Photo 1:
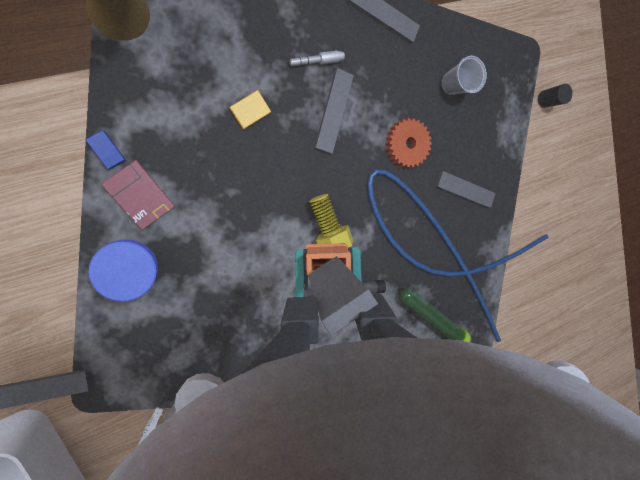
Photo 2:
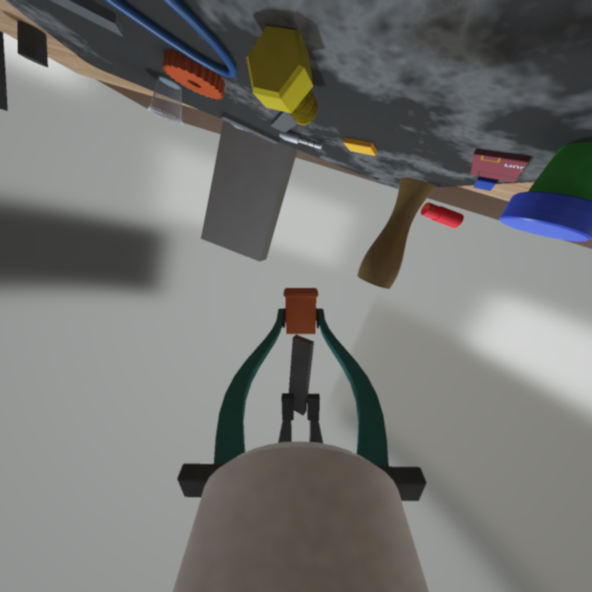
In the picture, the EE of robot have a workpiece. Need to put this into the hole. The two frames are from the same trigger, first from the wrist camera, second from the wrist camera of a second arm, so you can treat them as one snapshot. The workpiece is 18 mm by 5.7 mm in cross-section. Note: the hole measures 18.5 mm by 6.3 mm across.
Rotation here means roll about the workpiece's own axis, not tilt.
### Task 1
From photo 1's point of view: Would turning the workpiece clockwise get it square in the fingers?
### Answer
yes
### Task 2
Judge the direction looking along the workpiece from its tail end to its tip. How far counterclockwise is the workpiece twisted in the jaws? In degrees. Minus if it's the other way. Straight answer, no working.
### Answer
31
